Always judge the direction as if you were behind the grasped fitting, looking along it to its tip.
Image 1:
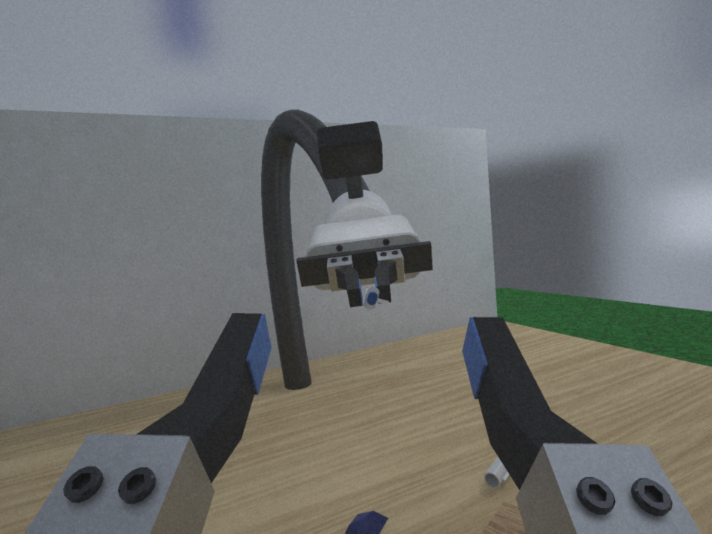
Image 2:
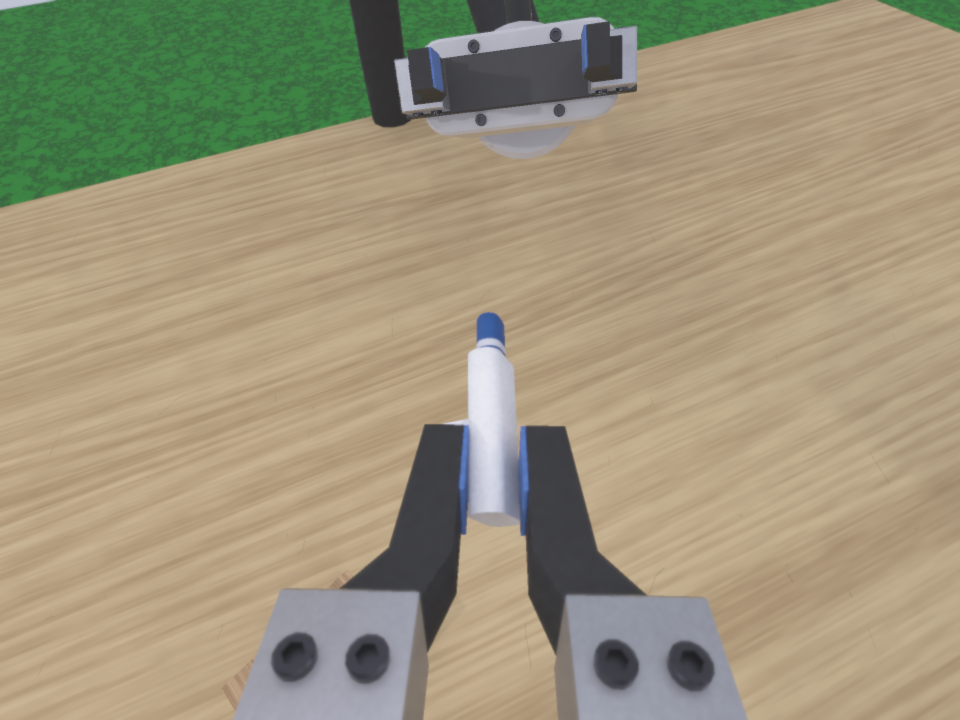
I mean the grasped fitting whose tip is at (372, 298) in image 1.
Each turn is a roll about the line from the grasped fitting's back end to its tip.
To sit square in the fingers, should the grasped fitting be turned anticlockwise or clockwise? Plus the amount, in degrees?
clockwise, 23.0°

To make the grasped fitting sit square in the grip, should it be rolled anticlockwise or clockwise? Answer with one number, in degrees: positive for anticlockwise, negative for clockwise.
-23.0
